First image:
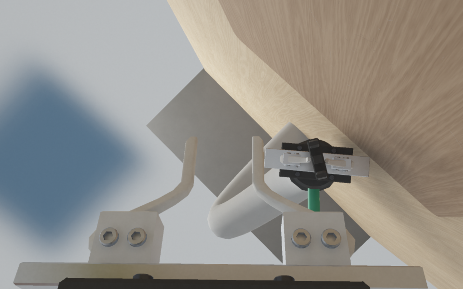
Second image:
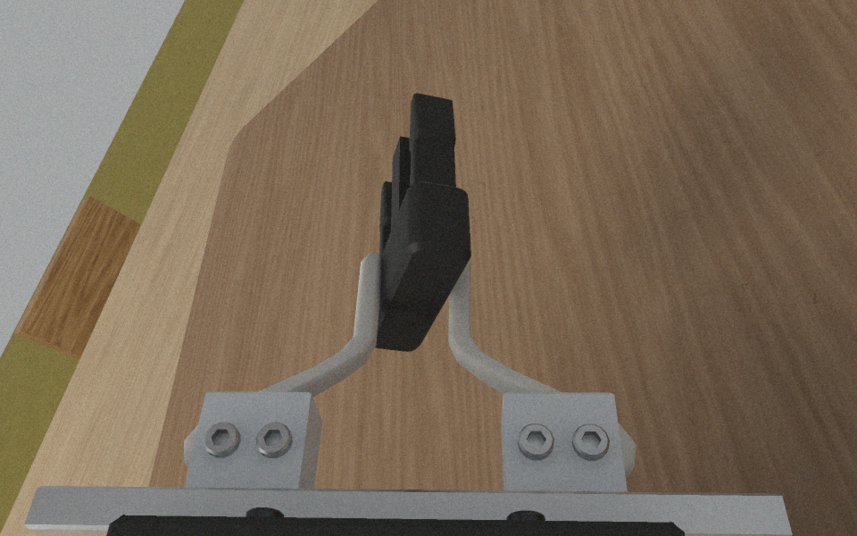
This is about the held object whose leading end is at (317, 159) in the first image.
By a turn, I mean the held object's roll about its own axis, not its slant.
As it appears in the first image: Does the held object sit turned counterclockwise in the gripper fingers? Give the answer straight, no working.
Yes
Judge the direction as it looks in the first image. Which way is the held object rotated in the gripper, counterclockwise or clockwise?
Counterclockwise
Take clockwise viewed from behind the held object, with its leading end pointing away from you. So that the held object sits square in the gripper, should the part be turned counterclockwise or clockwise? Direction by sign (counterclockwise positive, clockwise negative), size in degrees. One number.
18
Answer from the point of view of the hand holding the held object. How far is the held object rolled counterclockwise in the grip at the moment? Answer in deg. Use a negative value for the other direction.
-18
